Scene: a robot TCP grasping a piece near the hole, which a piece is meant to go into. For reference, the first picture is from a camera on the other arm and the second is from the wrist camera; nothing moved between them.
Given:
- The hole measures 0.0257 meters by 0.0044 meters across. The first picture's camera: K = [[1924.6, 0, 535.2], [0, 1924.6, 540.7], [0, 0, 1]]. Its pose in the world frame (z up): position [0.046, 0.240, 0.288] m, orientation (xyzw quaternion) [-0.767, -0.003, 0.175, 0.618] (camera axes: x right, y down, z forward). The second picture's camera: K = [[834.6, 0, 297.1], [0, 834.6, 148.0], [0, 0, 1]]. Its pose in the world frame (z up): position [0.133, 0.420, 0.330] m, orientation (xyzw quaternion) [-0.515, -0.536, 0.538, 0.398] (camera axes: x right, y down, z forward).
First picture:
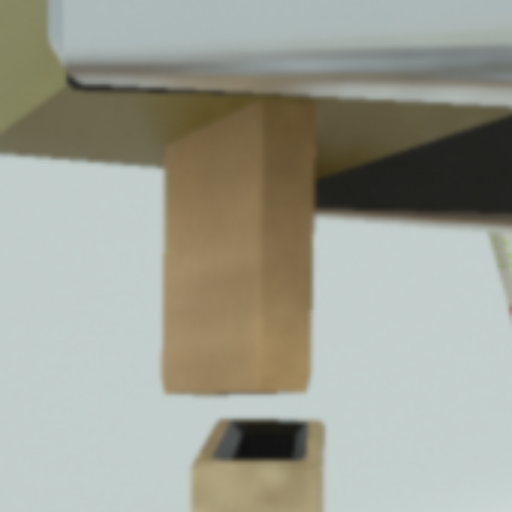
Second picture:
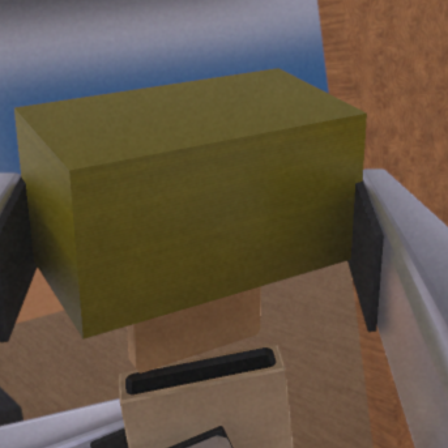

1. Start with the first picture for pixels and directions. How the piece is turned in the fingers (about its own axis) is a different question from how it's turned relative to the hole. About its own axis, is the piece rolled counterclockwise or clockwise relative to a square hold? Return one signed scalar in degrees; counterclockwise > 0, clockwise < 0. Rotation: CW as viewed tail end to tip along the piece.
+27
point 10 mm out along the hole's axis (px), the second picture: (194, 324)

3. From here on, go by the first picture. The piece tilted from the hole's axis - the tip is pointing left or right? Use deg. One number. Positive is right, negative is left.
-1

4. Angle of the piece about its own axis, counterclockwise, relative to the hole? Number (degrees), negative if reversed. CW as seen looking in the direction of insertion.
+19

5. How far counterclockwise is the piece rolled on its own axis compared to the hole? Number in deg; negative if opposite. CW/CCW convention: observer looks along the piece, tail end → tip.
+19

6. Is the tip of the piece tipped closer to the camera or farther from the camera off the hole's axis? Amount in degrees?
6° closer

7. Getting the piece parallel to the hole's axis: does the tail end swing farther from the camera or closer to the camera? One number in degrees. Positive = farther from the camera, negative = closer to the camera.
-6
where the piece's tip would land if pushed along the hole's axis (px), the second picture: (199, 362)
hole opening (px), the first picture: (264, 438)
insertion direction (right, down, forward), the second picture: [0.08, 0.92, 0.38]
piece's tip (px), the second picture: (196, 347)
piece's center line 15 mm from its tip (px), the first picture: (234, 188)
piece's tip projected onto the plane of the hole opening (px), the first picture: (230, 438)
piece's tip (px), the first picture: (230, 393)
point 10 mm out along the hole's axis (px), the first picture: (264, 302)
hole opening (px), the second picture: (201, 370)
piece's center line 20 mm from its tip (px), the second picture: (194, 253)
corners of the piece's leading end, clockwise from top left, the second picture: (131, 362), (248, 324), (258, 334), (139, 373)
